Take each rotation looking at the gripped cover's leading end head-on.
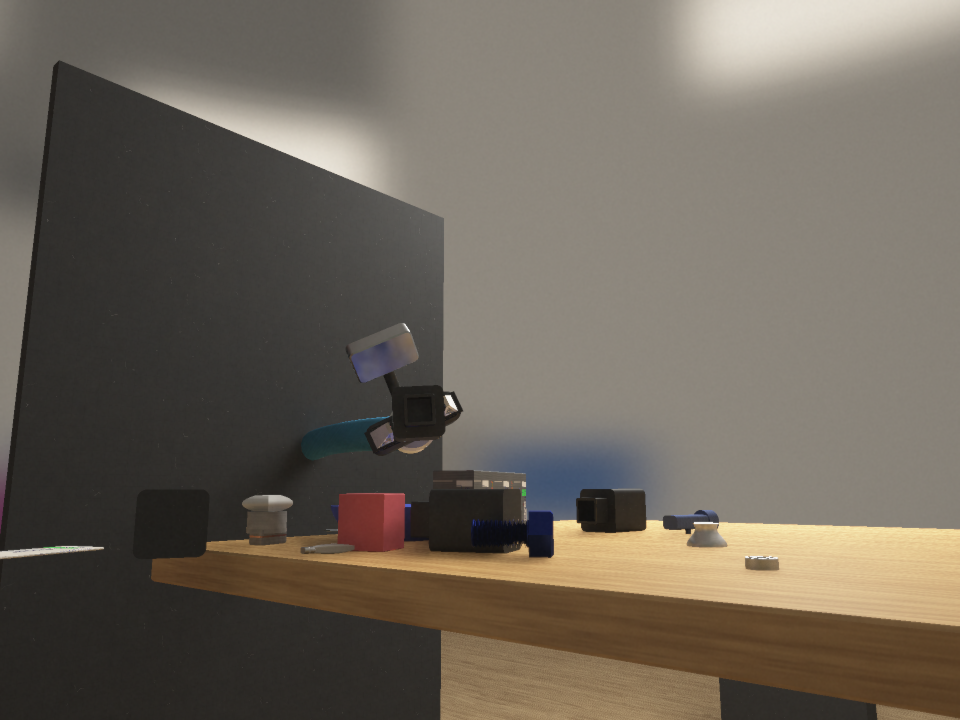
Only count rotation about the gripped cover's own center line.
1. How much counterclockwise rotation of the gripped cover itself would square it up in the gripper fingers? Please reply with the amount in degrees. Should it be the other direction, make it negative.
22
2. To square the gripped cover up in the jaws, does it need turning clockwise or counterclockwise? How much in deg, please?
Counterclockwise, 22°
